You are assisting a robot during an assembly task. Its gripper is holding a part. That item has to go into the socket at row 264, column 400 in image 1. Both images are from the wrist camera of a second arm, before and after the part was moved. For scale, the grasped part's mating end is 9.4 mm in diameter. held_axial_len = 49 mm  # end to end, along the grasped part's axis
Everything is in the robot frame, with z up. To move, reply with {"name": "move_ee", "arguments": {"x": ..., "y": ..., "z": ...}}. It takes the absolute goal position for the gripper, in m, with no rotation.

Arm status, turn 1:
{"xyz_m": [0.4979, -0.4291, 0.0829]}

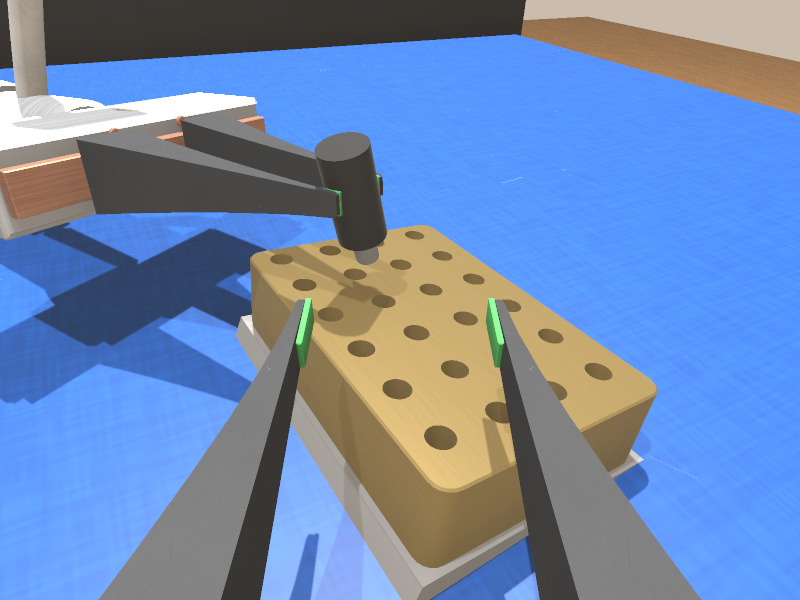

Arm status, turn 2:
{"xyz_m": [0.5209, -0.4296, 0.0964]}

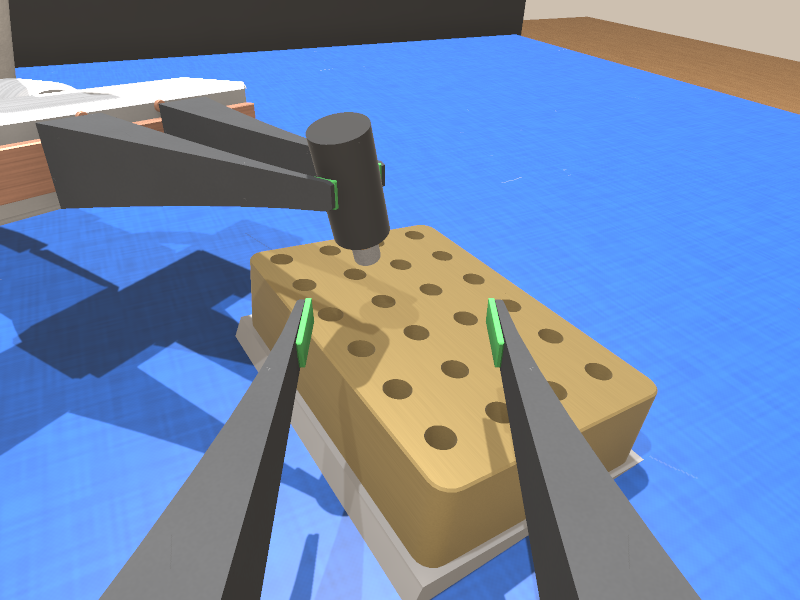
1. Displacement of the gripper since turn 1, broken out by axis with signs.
[0.0230, -0.0005, 0.0135]
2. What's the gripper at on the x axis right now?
0.5209 m
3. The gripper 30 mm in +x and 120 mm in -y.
{"name": "move_ee", "arguments": {"x": 0.5509, "y": -0.5496, "z": 0.0964}}
